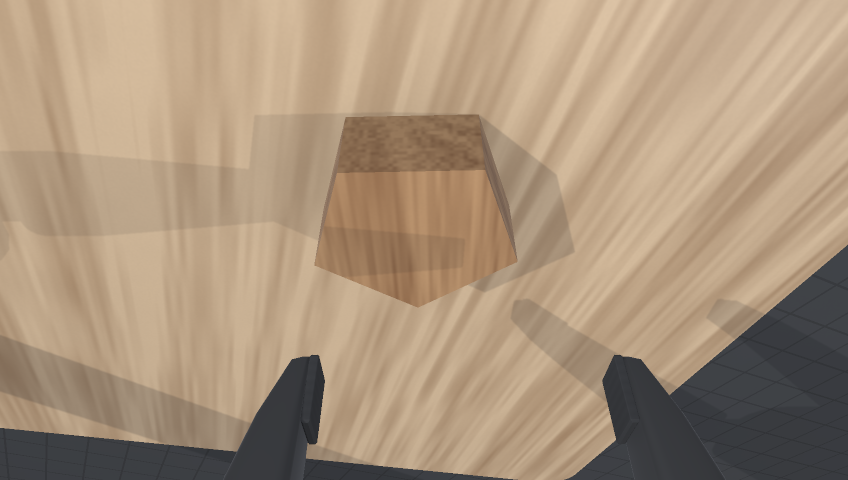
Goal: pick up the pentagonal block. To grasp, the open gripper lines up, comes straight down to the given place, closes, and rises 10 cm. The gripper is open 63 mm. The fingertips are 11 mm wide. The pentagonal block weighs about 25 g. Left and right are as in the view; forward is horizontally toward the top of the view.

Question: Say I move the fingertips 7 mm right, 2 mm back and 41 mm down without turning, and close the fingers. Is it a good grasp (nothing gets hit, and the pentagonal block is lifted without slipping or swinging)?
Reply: No
